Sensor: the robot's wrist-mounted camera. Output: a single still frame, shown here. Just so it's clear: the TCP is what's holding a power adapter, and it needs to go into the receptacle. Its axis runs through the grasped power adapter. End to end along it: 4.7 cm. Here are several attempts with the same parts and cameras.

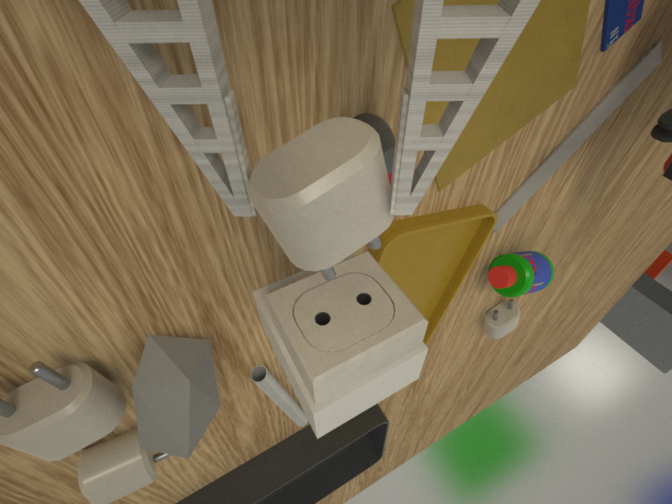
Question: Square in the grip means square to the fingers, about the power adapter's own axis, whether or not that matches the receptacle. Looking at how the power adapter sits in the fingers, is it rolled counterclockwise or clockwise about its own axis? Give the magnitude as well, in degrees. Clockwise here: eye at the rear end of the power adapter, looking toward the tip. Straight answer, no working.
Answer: Counterclockwise, 31.4°

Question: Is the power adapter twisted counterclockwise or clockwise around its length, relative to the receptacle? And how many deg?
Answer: Counterclockwise, 1.0°

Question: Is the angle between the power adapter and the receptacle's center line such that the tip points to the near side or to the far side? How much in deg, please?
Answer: Far side, 7.9°

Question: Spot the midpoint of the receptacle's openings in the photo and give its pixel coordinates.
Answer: [343, 308]

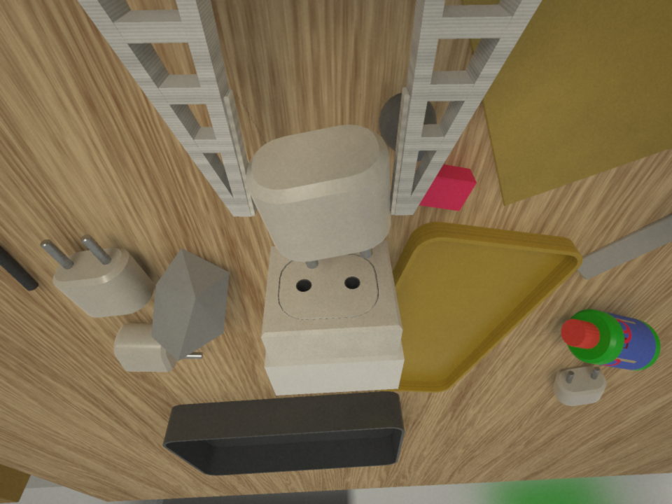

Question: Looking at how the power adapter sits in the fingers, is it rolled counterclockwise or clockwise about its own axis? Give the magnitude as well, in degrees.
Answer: Counterclockwise, 7.9°

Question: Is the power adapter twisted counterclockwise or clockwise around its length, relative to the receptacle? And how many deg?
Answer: Counterclockwise, 4.8°

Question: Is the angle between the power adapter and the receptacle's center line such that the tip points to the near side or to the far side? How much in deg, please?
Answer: Far side, 7.5°

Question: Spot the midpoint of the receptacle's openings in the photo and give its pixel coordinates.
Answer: [328, 284]

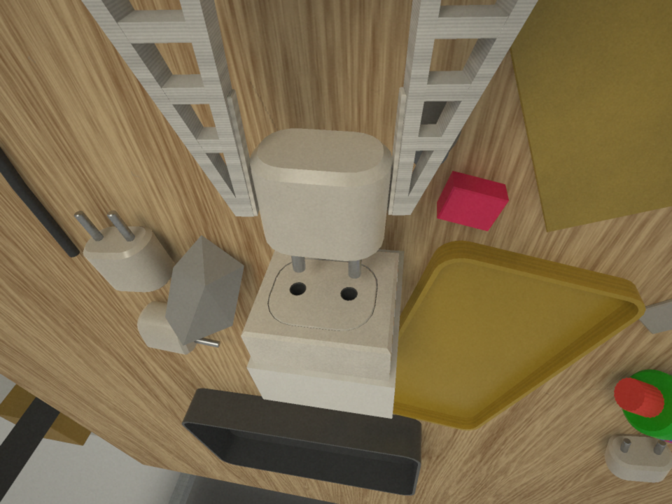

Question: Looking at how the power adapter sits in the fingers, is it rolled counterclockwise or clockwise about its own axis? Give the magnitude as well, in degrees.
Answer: Clockwise, 8.2°

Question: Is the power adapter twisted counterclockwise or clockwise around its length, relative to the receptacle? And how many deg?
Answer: Counterclockwise, 1.5°

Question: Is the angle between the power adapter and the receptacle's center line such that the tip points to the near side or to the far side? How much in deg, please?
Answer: Far side, 0.6°

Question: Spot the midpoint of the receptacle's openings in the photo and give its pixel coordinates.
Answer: [323, 291]

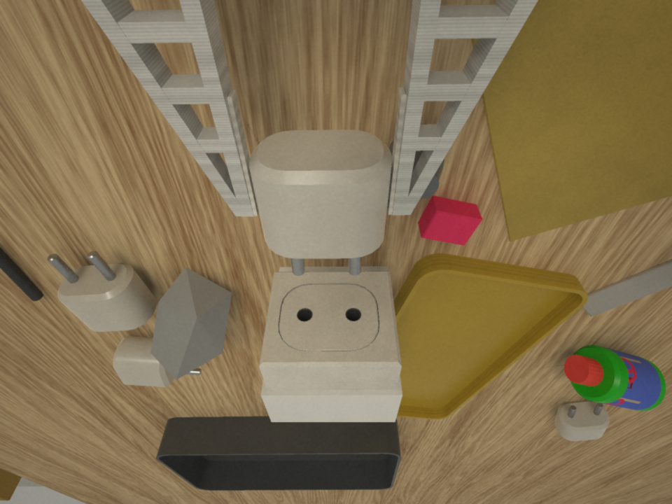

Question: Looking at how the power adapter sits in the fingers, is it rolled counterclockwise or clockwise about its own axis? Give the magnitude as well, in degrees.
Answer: 0.0°

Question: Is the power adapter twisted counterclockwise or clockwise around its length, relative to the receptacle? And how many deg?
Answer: 0.0°

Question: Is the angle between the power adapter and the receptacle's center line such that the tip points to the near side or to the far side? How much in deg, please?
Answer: 0.0°

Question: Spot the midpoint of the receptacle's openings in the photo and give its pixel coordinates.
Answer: [329, 314]

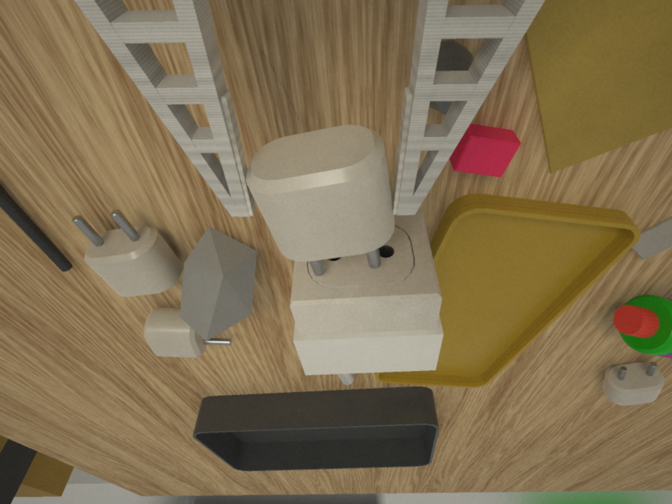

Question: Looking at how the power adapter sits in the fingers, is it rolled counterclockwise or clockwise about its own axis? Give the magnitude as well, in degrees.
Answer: Counterclockwise, 0.2°

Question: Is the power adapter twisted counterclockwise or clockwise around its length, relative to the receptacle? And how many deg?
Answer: 0.0°

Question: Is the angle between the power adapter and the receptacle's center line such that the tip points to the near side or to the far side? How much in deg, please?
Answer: Far side, 0.8°

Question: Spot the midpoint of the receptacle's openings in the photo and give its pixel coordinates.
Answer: [359, 253]

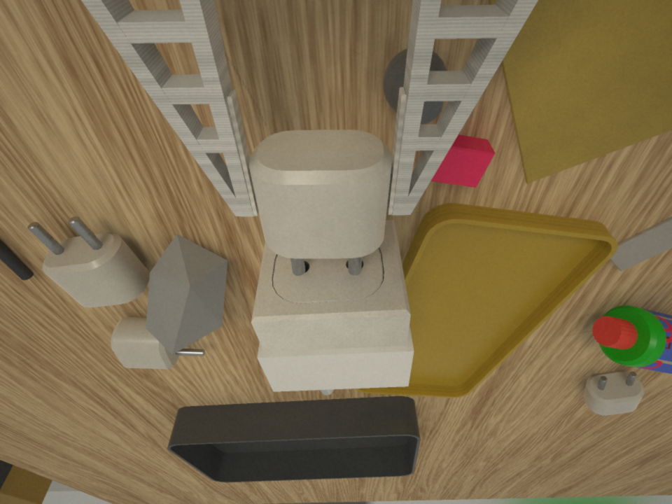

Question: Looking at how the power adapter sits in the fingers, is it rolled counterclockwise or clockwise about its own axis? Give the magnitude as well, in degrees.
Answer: 0.0°

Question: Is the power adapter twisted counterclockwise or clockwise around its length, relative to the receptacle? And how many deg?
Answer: Clockwise, 0.7°

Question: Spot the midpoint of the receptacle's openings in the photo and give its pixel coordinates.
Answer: [327, 265]

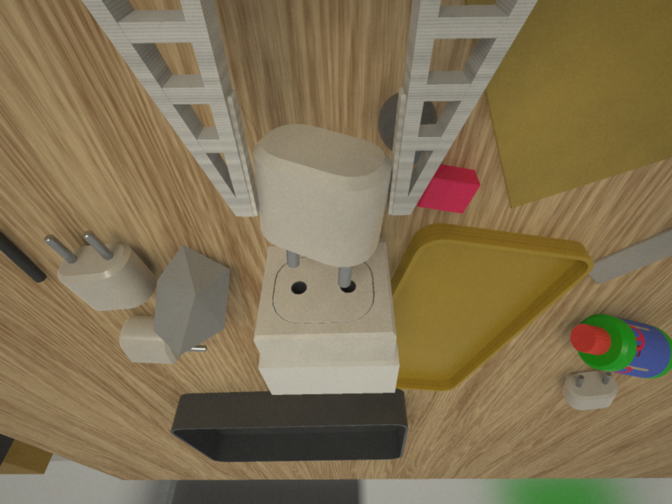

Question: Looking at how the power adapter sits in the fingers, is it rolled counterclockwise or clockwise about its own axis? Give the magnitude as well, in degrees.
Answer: Clockwise, 23.7°

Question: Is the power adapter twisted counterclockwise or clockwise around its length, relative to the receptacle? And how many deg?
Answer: Clockwise, 23.9°

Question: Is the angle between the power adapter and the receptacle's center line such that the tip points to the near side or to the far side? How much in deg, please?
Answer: Near side, 4.0°

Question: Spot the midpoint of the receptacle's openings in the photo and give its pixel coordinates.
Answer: [323, 287]

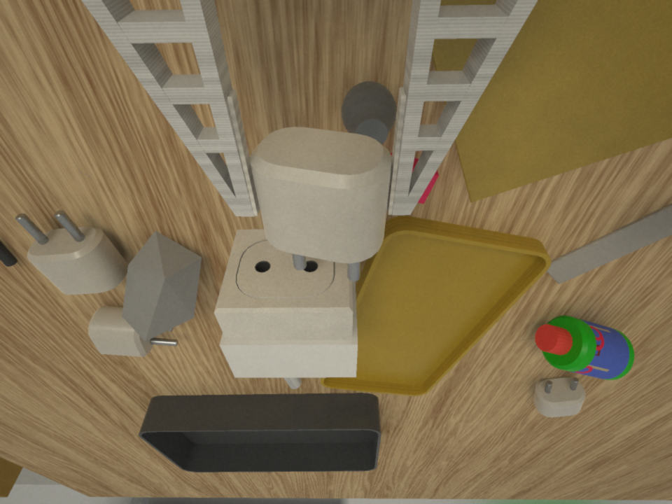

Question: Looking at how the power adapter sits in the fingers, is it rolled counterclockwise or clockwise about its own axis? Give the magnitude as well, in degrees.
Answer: Clockwise, 15.2°

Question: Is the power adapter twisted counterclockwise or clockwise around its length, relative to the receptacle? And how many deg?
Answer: Clockwise, 15.2°

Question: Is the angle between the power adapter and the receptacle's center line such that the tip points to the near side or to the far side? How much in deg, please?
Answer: 0.0°

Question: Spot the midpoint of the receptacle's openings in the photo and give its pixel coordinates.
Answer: [286, 266]
